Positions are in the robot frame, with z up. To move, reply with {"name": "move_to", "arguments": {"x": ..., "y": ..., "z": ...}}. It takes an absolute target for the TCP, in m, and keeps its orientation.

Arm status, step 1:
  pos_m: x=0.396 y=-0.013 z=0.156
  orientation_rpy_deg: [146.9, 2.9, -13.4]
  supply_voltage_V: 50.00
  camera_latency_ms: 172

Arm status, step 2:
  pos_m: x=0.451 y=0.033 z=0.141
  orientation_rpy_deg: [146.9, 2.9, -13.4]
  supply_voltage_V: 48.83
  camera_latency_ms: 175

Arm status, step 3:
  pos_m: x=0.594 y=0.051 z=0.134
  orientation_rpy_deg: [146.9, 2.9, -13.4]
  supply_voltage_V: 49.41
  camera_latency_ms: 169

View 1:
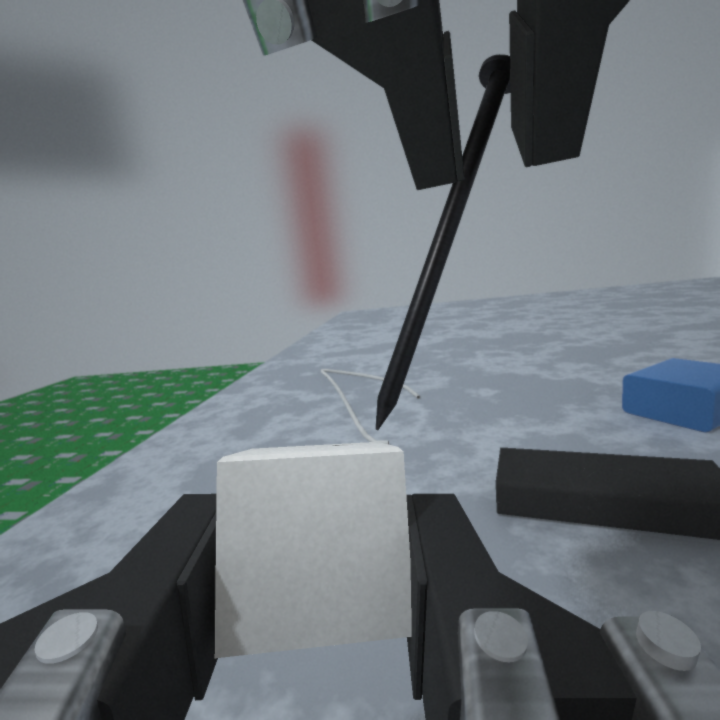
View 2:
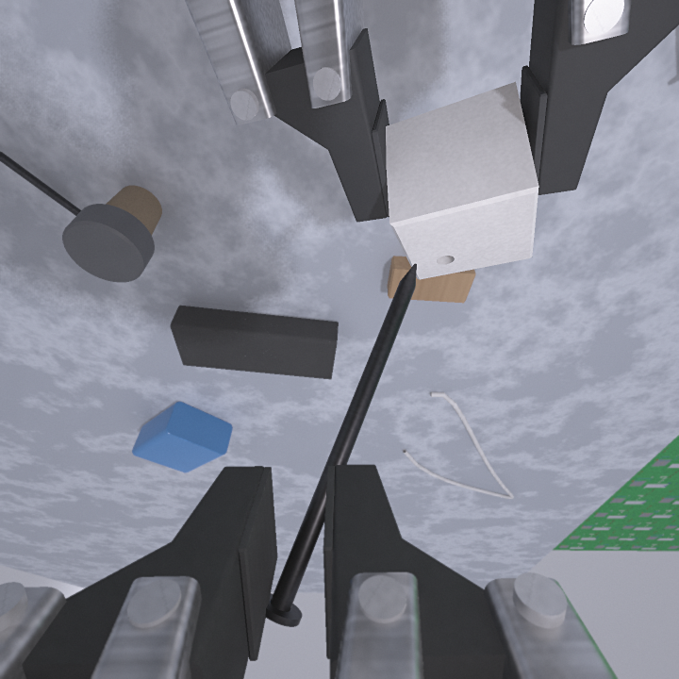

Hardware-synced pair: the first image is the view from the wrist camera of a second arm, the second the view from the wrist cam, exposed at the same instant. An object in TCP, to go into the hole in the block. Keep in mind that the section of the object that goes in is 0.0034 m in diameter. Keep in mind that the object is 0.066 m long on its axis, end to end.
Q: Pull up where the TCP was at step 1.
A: x=0.396 y=-0.013 z=0.156
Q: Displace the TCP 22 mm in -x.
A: {"name": "move_to", "arguments": {"x": 0.572, "y": 0.051, "z": 0.134}}
